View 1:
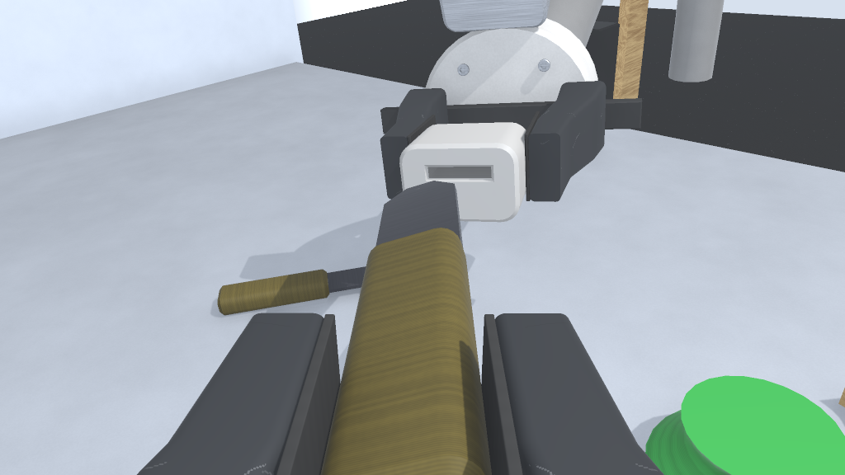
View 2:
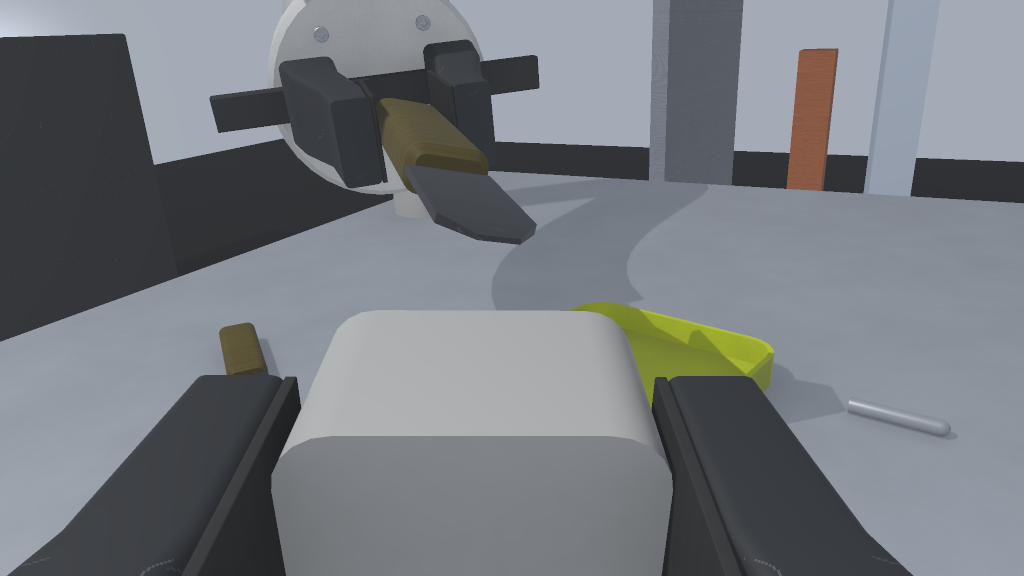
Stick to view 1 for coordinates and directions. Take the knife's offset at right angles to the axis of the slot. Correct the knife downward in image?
Yes
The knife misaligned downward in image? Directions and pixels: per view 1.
No
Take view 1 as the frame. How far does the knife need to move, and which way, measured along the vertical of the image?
6.0 mm toward the bottom
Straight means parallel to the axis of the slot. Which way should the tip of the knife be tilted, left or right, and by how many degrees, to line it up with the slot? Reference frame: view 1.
Right, 16 degrees
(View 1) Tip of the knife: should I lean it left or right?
Right.
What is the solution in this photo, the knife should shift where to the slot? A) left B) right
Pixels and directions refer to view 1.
B
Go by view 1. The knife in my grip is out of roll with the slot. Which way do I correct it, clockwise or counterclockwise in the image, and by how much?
Clockwise, by 12°.
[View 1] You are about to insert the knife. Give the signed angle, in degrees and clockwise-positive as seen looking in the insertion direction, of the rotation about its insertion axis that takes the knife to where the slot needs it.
+12°
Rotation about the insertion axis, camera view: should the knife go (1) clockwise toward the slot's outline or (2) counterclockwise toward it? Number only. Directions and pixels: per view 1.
1
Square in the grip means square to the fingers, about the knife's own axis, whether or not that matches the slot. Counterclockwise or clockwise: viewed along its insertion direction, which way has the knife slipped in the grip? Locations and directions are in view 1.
It has slipped counterclockwise in the grip.
